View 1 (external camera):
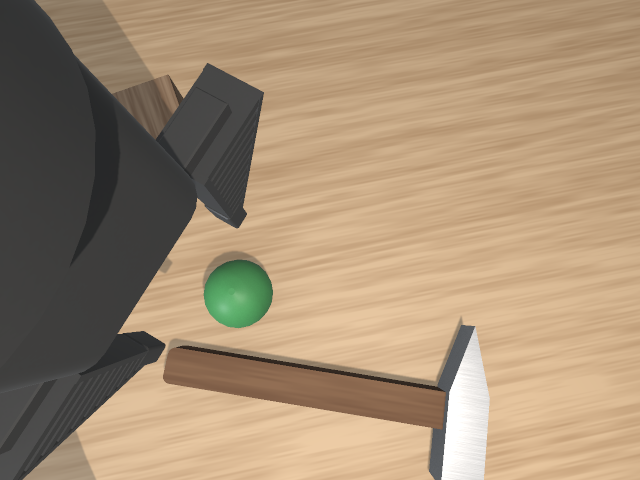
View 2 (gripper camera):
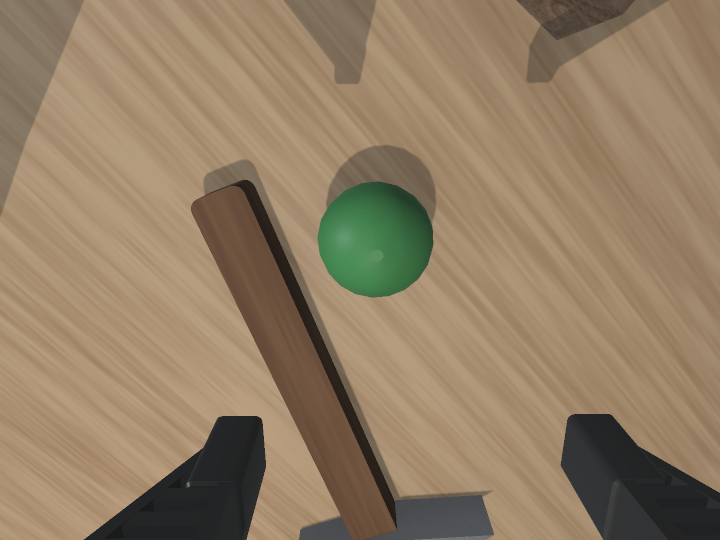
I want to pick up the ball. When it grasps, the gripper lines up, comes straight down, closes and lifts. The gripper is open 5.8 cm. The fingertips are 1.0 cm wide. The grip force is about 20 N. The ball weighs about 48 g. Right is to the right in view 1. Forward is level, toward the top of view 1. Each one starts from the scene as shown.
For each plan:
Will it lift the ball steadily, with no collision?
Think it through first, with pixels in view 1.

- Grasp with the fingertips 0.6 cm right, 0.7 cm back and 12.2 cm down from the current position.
Open fingertips: (231, 336) and (271, 267)
Their height above the table: 4.2 cm
Way in: clear.
The fingers overlap it by 0.9 cm from their tips.
They meet a corner or a slope.
That's too steep for friction to hold.
Answer: No.

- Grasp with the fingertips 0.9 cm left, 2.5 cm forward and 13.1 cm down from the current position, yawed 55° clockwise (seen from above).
Open fingertips: (198, 263) and (272, 257)
Their height above the table: 3.3 cm
Way in: clear.
The fingers overlap it by 1.0 cm from their tips.
They meet a corner or a slope.
That's too steep for friction to hold.
Answer: No.
